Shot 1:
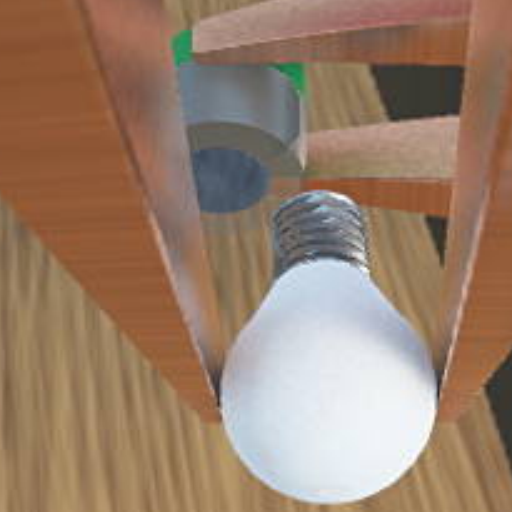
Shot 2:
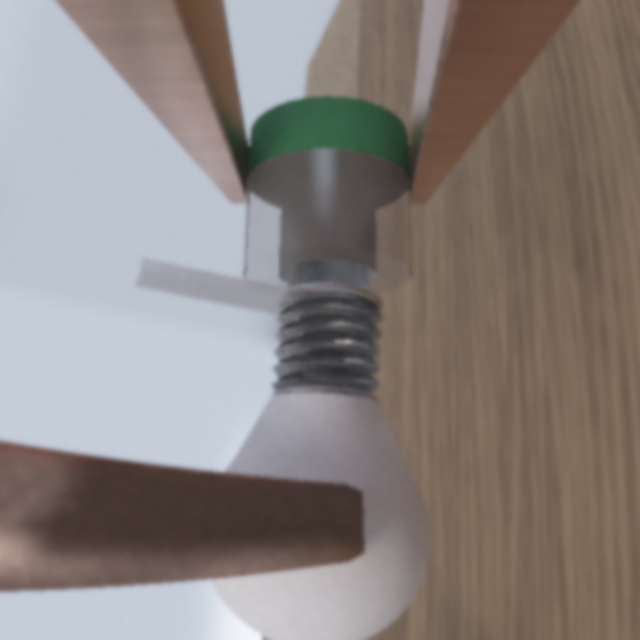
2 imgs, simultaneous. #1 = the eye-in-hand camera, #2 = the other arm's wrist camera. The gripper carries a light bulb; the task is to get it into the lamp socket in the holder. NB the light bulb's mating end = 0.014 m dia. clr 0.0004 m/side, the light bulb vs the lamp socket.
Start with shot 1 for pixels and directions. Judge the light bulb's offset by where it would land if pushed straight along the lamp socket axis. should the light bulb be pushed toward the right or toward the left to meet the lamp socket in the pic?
toward the left
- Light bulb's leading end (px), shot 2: (331, 298)
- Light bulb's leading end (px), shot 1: (318, 221)
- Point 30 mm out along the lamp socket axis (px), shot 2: (326, 476)
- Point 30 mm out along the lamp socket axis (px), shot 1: (208, 346)
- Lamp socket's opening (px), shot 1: (220, 181)
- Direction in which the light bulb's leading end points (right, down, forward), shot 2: [0.06, -0.92, 0.38]
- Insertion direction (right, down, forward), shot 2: [0.00, -0.94, 0.35]
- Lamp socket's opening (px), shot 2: (327, 276)
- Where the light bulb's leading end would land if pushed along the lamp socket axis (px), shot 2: (332, 242)
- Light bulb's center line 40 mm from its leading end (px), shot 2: (311, 612)
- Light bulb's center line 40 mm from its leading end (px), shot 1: (332, 458)
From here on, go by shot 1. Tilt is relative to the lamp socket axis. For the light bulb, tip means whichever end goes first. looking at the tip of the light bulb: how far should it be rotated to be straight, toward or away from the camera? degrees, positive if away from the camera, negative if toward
-3°
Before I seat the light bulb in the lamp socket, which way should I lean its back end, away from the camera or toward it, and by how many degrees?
Away from the camera, by 3 degrees.
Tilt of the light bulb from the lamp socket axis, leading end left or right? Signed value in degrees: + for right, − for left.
-2
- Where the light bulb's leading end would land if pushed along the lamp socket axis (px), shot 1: (318, 182)
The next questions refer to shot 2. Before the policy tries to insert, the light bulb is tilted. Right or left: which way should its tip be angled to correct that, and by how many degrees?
Left, 3 degrees
